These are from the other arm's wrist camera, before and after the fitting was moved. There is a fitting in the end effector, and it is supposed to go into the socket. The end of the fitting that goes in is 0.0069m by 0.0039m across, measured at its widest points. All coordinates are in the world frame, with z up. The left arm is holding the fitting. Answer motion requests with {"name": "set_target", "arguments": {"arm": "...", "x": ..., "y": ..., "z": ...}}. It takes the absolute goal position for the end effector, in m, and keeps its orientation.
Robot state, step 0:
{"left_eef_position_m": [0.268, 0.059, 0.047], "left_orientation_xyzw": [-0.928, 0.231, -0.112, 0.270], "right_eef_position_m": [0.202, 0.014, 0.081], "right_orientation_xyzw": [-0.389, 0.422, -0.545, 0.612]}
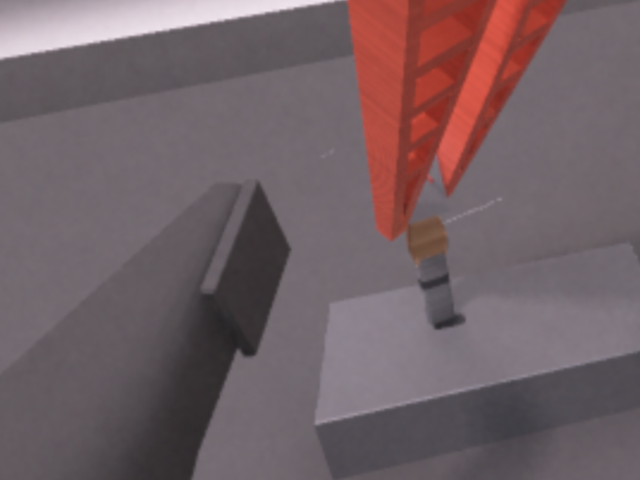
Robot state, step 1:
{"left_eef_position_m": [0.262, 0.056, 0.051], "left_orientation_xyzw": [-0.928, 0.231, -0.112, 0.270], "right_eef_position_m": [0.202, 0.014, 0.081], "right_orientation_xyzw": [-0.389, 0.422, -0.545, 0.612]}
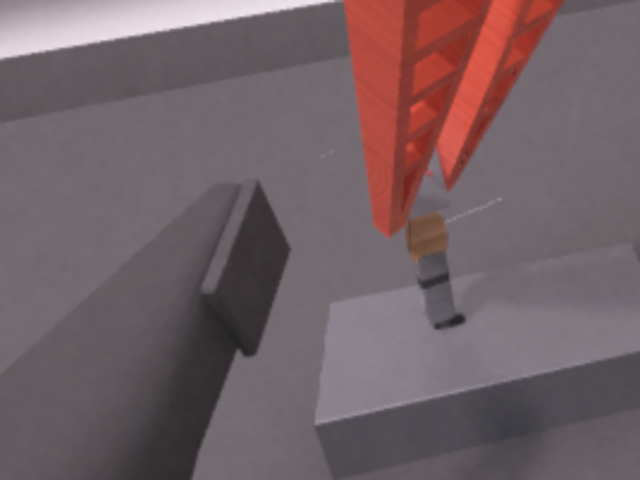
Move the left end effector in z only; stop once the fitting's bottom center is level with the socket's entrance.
{"name": "set_target", "arguments": {"arm": "left", "x": 0.262, "y": 0.056, "z": 0.046}}

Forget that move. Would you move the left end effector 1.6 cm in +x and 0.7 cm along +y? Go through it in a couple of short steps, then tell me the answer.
Now at [0.262, 0.056, 0.051]
Move by [0.016, 0.007, 0.000]
x: 0.262 + 0.016 = 0.278
y: 0.056 + 0.007 = 0.063
z: 0.051 + 0.000 = 0.051
So: {"name": "set_target", "arguments": {"arm": "left", "x": 0.278, "y": 0.063, "z": 0.051}}
